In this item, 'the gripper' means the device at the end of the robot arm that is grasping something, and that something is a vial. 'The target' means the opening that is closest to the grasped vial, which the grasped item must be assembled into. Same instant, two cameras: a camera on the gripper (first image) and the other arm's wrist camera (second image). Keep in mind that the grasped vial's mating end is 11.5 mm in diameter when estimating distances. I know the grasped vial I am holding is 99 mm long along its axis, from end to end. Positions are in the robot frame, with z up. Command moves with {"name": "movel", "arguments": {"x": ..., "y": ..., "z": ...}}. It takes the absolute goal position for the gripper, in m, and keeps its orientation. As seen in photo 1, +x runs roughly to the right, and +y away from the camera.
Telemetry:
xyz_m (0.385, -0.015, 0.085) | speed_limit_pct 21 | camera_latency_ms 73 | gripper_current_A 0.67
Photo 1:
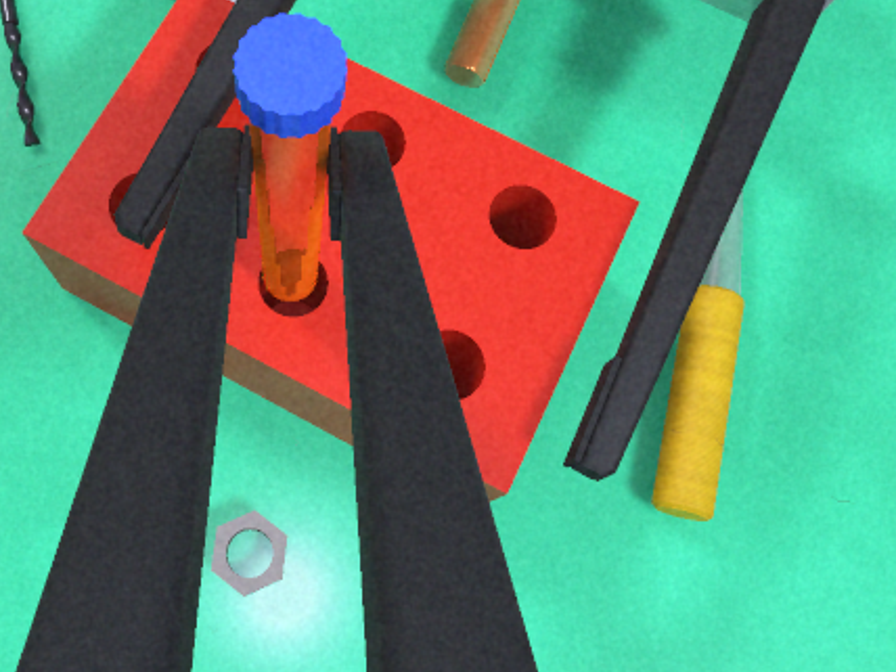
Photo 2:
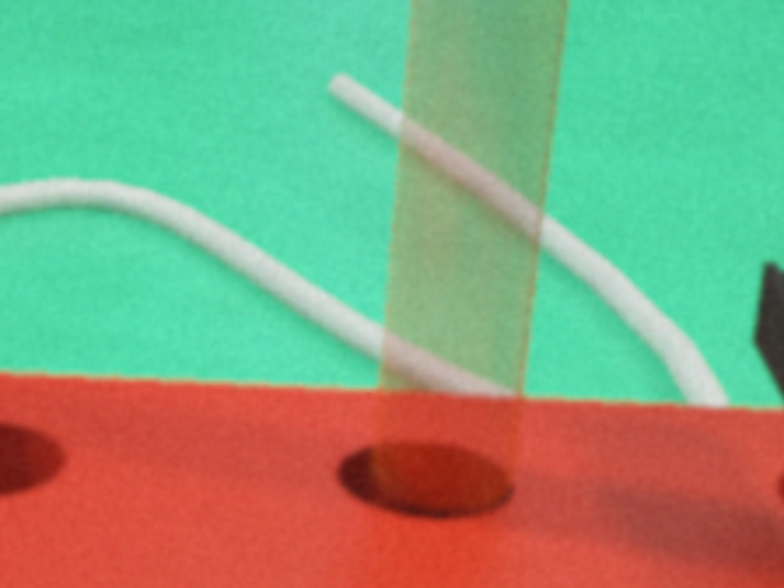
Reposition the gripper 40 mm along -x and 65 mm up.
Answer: {"name": "movel", "arguments": {"x": 0.345, "y": -0.015, "z": 0.150}}
